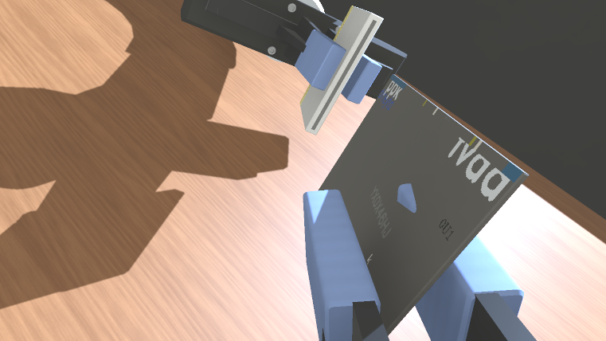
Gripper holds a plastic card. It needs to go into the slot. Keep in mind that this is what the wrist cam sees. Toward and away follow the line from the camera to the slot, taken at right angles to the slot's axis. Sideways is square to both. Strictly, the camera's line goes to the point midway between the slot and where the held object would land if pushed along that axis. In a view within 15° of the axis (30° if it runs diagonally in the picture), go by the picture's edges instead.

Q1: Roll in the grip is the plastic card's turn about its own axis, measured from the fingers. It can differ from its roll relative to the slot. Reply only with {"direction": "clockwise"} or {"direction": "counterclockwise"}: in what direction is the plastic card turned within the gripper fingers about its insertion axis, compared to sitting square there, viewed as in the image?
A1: {"direction": "clockwise"}

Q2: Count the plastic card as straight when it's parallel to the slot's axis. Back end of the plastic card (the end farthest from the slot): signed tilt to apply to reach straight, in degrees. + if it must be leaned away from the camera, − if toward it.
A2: 8°

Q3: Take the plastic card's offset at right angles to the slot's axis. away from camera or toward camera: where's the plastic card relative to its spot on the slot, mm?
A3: away from camera, 13.0 mm

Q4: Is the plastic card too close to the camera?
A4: No.

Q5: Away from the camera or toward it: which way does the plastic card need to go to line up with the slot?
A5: toward

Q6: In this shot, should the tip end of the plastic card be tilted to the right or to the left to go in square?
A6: It should be tilted to the left.

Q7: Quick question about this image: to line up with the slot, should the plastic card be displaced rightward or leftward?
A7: It should be displaced rightward.

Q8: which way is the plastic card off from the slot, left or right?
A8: left
